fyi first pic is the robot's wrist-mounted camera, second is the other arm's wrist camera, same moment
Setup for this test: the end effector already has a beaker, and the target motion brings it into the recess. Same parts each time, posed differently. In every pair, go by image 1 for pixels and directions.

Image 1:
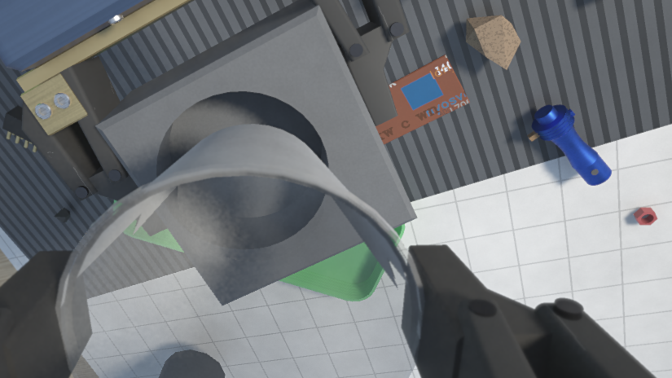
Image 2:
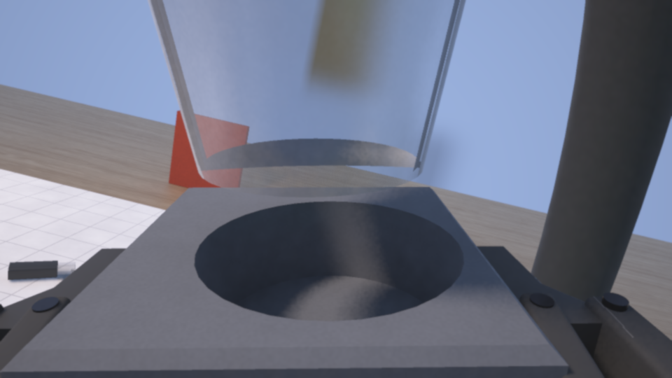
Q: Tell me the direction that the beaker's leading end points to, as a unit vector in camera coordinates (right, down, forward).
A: [-0.03, -0.39, 0.92]
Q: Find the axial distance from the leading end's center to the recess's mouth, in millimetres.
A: 20.4

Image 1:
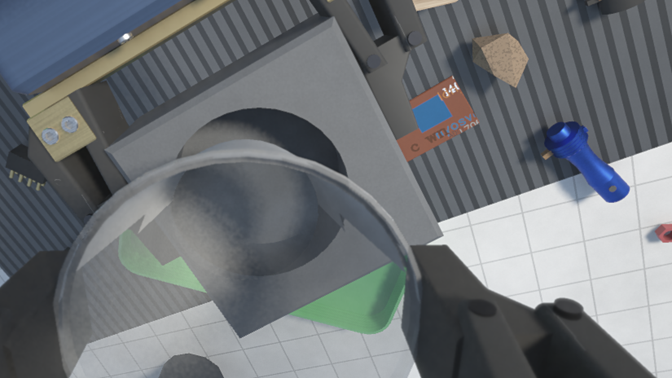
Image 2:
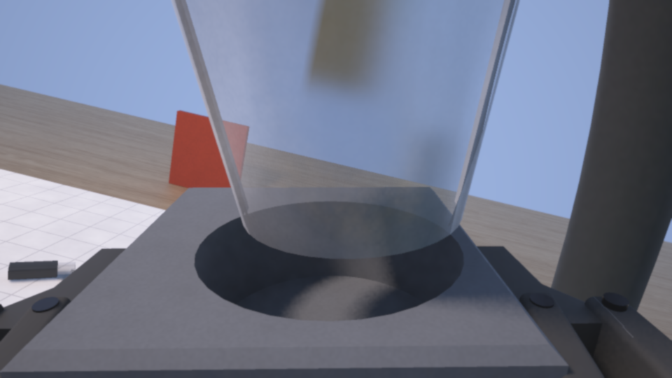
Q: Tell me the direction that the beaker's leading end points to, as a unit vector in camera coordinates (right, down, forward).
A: [-0.07, -0.29, 0.95]
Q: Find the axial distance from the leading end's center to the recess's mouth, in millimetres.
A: 9.5
